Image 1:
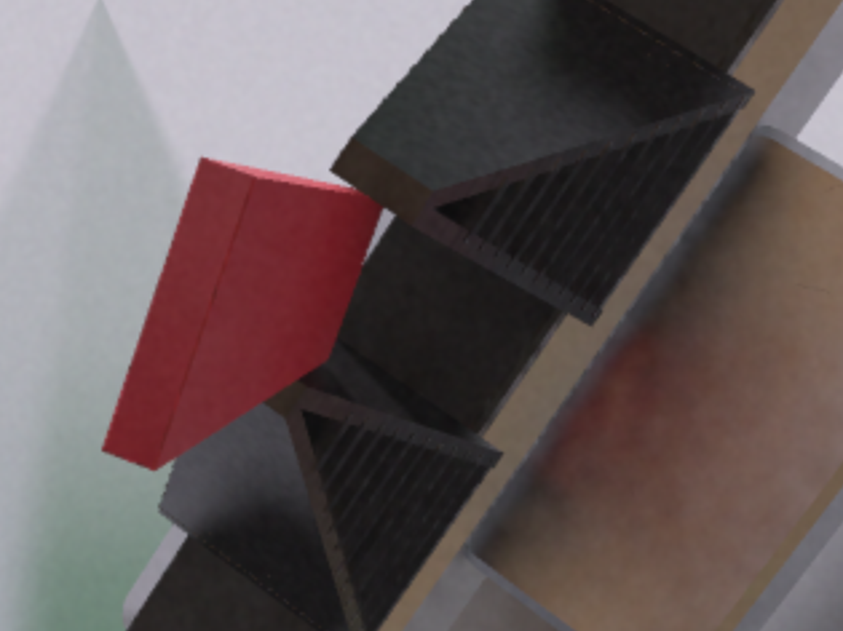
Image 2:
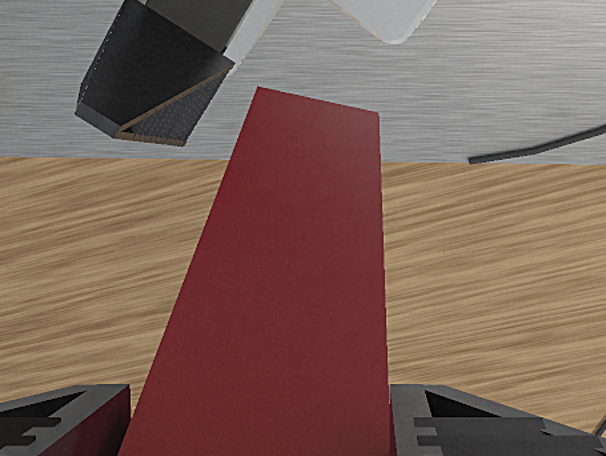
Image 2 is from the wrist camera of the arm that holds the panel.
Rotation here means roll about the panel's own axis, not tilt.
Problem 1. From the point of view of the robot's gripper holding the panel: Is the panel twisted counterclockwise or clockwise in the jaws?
Clockwise
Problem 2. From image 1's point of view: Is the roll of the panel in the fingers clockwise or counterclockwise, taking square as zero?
Counterclockwise
